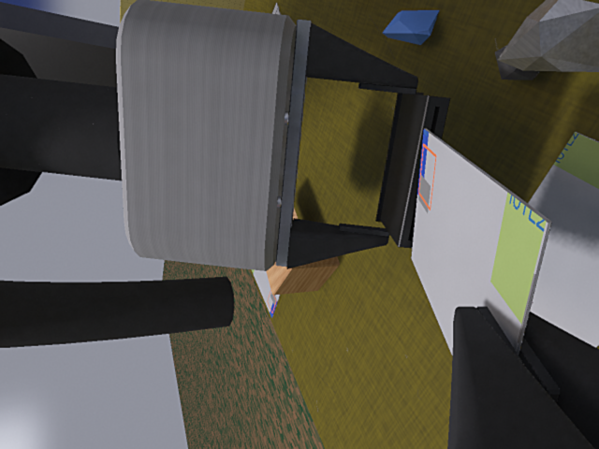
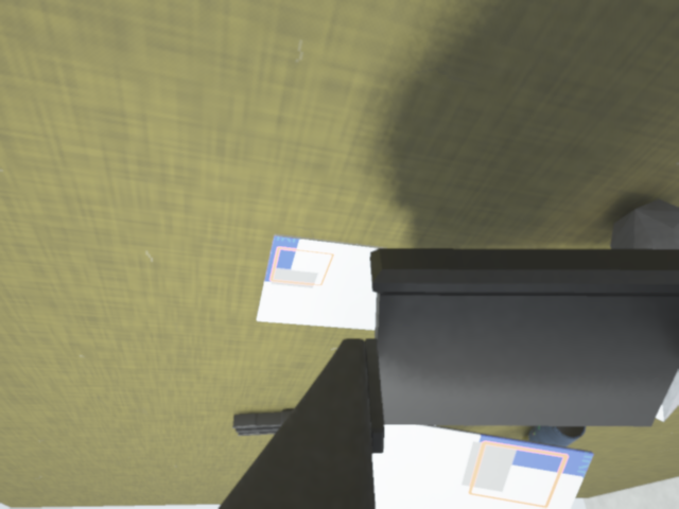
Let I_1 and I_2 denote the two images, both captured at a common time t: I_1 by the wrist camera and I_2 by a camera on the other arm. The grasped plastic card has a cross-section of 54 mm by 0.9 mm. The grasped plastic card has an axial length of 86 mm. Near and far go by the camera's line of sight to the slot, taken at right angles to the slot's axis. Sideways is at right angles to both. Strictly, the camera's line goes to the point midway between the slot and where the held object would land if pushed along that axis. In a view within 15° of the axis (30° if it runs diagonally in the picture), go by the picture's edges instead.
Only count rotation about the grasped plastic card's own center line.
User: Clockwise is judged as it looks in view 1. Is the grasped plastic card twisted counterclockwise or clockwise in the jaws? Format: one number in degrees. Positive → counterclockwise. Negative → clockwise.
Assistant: 0

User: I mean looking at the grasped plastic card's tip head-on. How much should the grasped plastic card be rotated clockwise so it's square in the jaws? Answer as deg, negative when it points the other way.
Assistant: 0
